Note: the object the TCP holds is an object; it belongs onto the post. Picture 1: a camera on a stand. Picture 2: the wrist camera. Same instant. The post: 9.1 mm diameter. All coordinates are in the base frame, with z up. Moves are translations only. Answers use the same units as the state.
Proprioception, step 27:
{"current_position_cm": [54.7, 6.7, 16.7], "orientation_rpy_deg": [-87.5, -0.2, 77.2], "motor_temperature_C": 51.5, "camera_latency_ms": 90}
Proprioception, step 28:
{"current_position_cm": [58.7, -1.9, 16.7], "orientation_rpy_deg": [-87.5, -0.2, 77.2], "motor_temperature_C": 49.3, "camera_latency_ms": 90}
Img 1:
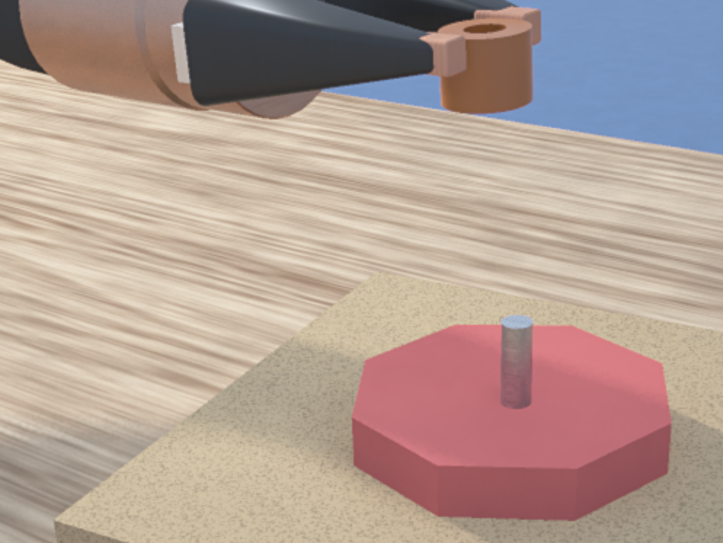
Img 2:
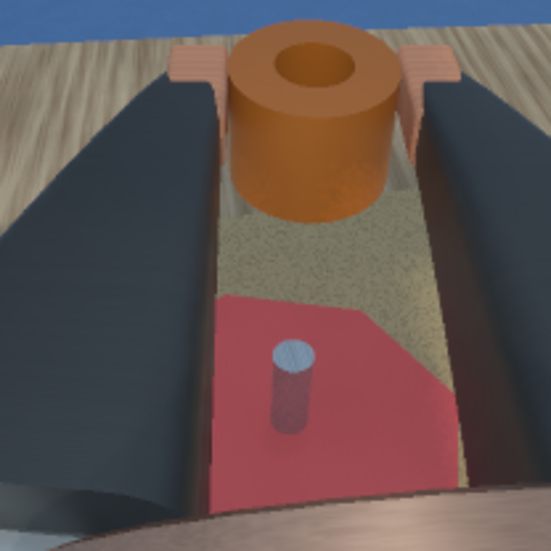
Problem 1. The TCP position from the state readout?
[58.7, -1.9, 16.7]

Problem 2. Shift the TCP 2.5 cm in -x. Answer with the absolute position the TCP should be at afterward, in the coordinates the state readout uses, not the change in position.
[56.2, -1.9, 16.7]

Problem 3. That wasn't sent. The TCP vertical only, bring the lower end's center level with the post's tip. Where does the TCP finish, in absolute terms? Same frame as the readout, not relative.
[58.7, -1.9, 10.5]

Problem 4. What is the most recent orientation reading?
[-87.5, -0.2, 77.2]

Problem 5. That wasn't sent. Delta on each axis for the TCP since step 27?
[4.0, -8.6, 0.0]
